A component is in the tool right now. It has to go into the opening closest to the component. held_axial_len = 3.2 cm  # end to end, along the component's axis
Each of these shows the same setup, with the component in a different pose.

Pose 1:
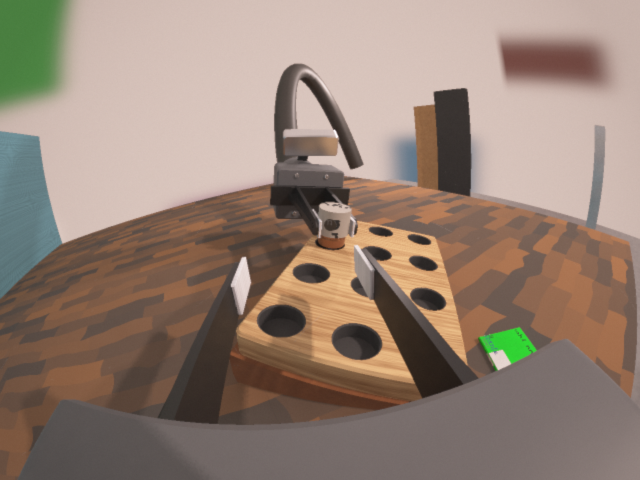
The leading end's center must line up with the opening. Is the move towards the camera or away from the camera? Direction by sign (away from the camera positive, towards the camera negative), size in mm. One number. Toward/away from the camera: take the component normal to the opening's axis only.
1.8
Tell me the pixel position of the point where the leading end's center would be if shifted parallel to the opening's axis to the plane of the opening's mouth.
(331, 244)
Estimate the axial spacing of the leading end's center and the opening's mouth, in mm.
1.5 mm

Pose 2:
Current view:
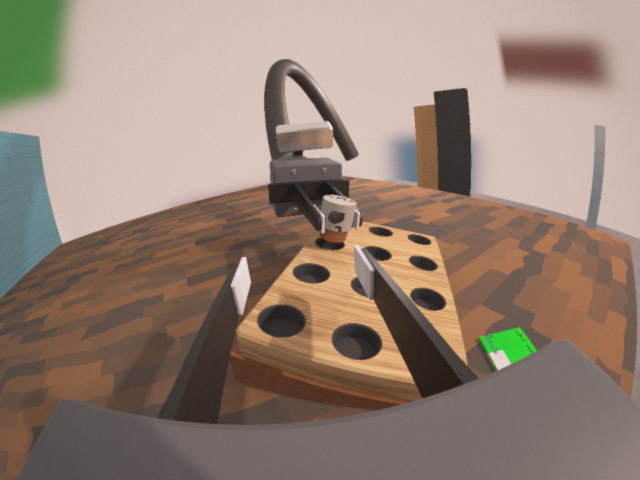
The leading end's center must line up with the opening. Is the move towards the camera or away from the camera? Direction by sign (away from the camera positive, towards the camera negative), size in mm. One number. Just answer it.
7.2
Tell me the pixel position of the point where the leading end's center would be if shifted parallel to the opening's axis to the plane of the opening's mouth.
(331, 247)
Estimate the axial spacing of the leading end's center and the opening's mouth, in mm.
9.5 mm

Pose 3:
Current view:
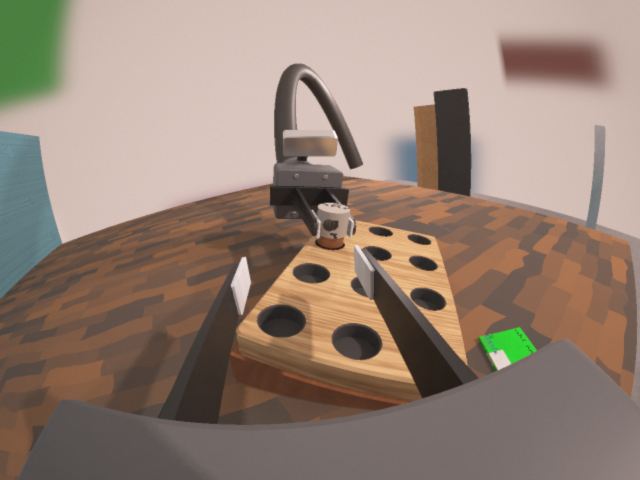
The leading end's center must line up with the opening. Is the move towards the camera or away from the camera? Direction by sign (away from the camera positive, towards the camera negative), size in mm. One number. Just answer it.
0.0
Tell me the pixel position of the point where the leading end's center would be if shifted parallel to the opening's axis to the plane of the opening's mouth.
(329, 243)
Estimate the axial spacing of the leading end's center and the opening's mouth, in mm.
0.4 mm

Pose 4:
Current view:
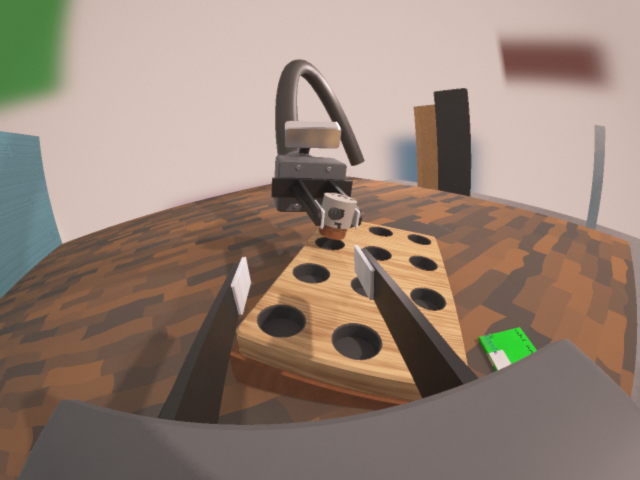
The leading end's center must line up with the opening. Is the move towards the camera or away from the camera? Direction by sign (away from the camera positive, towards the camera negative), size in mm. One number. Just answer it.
5.8
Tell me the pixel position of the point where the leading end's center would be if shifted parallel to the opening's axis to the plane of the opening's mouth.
(330, 246)
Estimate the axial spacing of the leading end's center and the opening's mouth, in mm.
11.0 mm

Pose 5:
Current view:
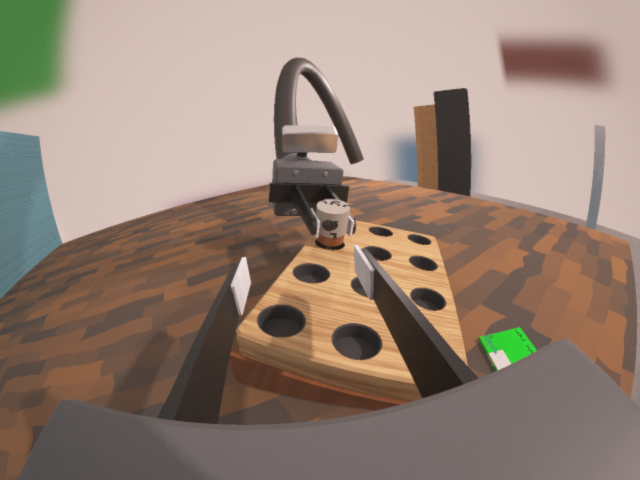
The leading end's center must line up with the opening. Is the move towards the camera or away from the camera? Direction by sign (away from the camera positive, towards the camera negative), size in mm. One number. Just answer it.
0.3
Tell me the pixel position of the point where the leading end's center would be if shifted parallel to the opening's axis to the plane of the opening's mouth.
(330, 243)
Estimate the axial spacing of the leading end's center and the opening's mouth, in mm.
3.8 mm
